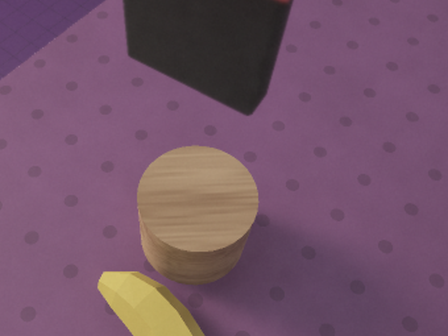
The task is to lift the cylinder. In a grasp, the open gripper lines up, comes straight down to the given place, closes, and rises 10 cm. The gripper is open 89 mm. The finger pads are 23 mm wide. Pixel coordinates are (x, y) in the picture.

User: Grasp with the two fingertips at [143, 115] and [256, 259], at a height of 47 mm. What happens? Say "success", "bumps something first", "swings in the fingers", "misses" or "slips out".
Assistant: misses
